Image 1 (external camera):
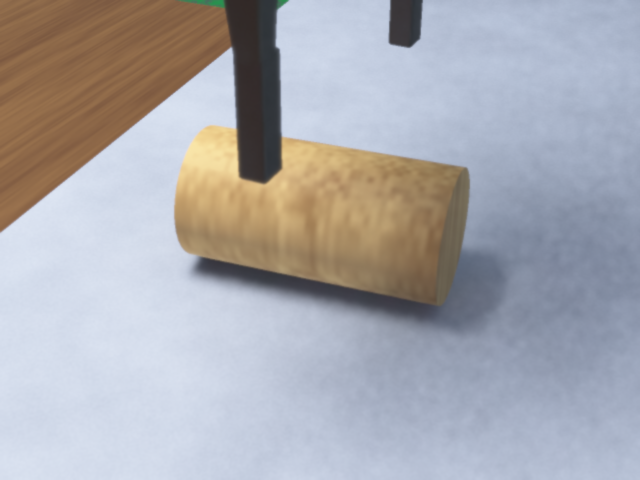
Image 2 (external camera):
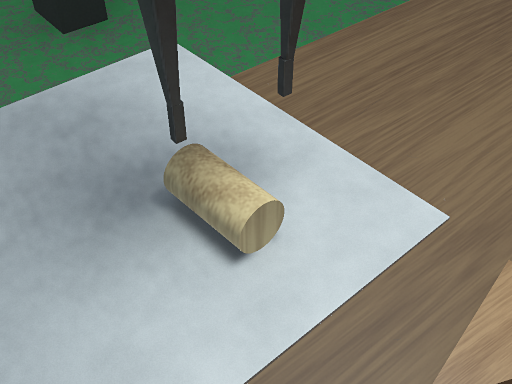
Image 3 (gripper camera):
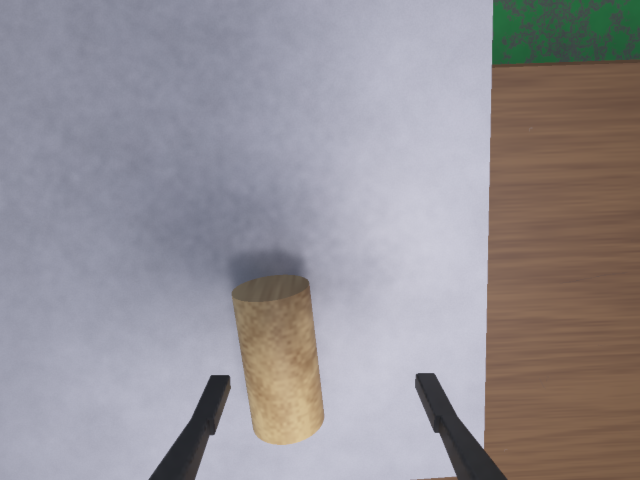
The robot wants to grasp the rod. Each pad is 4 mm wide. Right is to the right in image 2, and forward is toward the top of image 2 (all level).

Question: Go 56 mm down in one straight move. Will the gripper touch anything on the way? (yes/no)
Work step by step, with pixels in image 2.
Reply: Path of the gripper's tip: [234, 115] to [235, 176]
Height above the table: 71 mm to 16 mm
After 37 mm, a finger hits the rod at [186, 176].
Answer: yes
